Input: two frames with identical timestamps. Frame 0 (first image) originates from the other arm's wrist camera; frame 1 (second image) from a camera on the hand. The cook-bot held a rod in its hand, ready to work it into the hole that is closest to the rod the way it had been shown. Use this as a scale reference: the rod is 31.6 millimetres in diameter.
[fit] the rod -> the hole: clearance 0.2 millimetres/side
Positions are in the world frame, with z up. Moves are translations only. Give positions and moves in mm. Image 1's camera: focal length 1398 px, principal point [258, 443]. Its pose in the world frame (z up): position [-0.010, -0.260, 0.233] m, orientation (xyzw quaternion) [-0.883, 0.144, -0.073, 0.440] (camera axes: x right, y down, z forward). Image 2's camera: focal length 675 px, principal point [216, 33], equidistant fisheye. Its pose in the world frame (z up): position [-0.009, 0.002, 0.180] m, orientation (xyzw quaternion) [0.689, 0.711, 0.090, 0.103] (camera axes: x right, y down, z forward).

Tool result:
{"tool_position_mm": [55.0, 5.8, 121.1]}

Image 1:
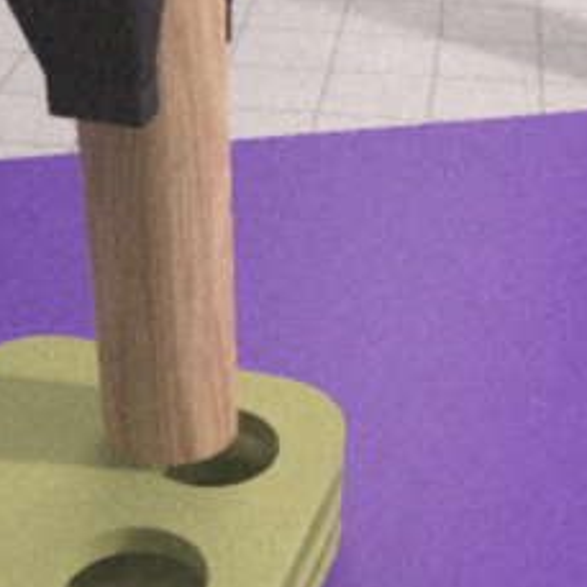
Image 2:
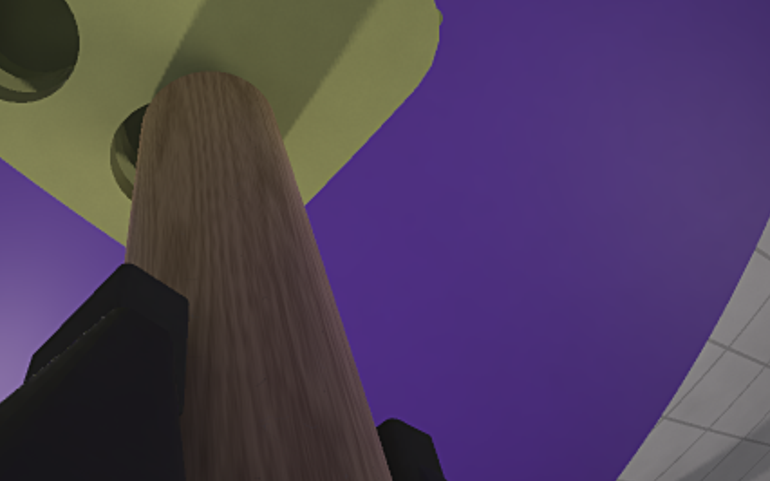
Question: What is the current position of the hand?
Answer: [55.0, 5.8, 121.1]

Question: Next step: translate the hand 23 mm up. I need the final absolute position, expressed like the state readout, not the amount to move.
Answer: [55.0, 5.8, 144.1]

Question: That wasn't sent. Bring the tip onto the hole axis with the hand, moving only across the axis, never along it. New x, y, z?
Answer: [62.7, -2.0, 121.1]
